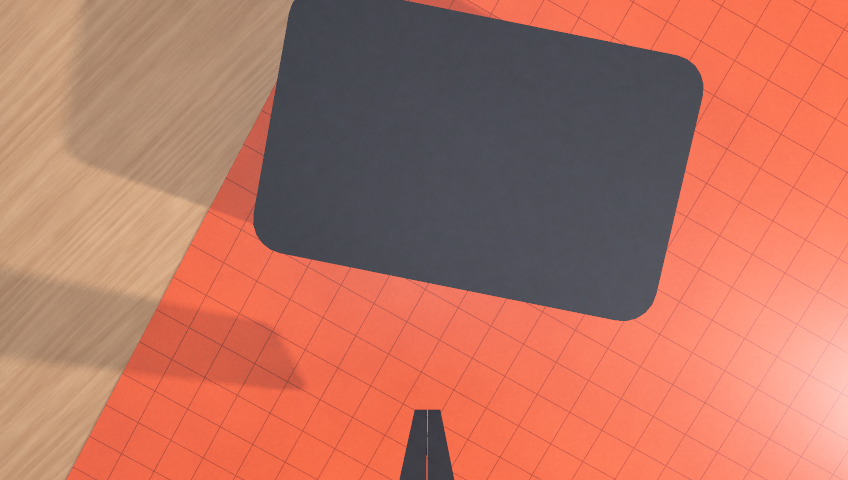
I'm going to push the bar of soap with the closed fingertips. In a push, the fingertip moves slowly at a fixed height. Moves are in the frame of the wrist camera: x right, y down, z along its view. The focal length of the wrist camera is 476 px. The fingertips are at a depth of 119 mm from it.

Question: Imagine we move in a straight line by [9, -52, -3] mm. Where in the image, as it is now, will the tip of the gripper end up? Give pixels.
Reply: [463, 223]

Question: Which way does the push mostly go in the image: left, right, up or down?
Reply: up

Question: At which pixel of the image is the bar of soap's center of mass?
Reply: [469, 162]

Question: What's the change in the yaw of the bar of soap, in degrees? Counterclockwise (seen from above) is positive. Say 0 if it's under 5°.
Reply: 0

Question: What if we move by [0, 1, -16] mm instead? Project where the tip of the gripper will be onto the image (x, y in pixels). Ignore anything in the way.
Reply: [427, 469]
